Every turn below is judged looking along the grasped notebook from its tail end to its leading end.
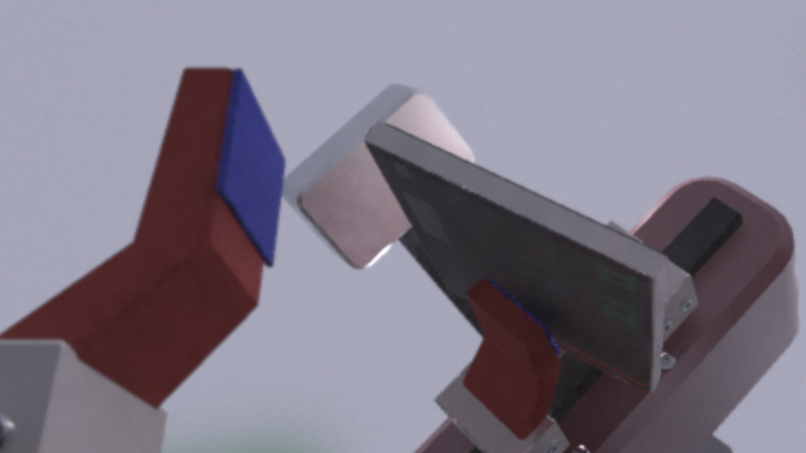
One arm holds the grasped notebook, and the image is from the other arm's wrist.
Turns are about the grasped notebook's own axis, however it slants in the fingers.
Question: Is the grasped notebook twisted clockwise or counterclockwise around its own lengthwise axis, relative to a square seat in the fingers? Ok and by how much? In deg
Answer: Clockwise, 15°

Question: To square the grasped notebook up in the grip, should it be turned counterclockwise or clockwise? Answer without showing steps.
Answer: Counterclockwise
